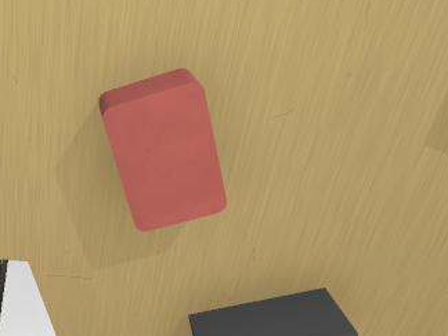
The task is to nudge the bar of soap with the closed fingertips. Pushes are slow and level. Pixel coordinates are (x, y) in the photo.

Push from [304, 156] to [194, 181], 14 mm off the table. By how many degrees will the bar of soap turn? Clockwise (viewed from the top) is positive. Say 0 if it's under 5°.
20
